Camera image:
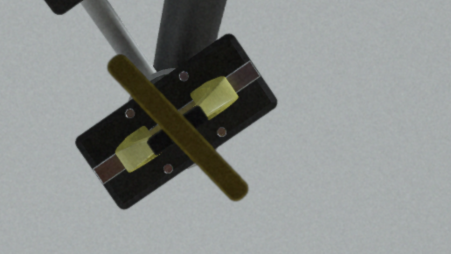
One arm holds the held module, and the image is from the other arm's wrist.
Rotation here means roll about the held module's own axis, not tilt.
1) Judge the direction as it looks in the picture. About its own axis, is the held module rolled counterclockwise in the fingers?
yes
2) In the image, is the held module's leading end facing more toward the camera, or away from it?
toward
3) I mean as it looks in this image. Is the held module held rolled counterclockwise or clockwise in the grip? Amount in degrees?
counterclockwise, 9.4°
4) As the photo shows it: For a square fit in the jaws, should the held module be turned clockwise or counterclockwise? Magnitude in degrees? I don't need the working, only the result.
clockwise, 9.4°
